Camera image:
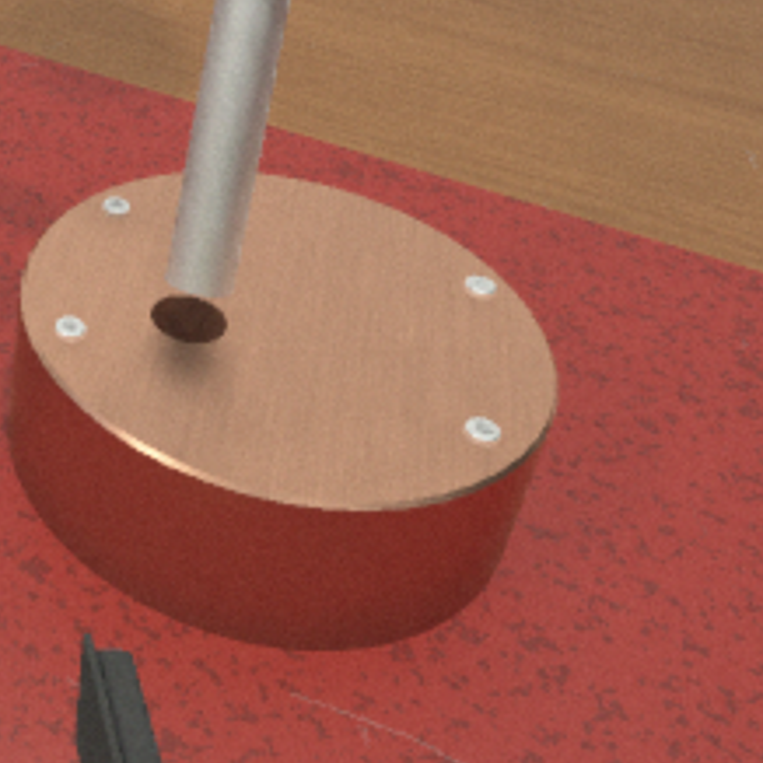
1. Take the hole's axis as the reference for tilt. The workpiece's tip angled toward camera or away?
toward

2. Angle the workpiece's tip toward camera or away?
away
